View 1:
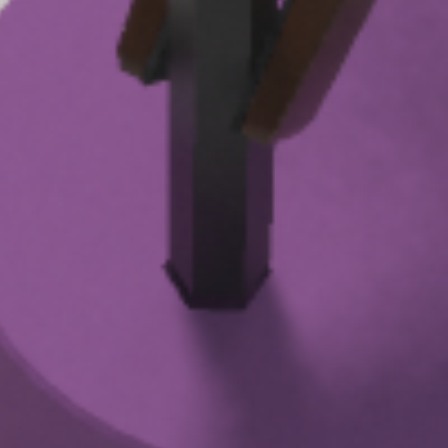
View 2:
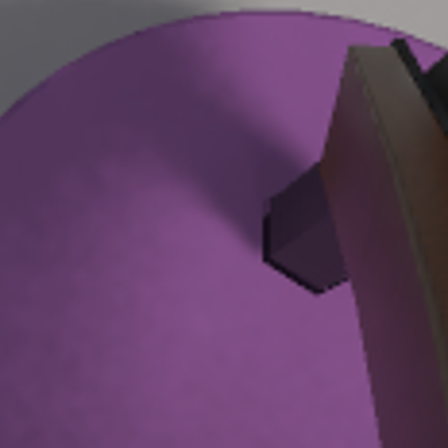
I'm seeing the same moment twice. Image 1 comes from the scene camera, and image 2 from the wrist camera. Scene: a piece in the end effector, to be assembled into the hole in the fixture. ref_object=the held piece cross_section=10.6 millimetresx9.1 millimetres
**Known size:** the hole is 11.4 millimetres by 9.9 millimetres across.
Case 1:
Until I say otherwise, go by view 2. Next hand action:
It's lined up and straight, so slide it straight in.
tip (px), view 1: [219, 260]
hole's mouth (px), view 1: [217, 268]
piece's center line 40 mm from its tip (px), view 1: [222, 40]
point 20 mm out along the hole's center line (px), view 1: [218, 163]
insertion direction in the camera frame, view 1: [-0.02, 0.41, 0.91]
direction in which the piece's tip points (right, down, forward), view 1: [-0.02, 0.41, 0.91]
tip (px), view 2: [319, 234]
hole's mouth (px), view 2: [315, 235]
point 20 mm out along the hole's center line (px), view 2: [388, 183]
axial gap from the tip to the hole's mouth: 2 mm
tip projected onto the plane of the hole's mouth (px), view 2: [314, 237]
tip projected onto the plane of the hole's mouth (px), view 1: [219, 267]
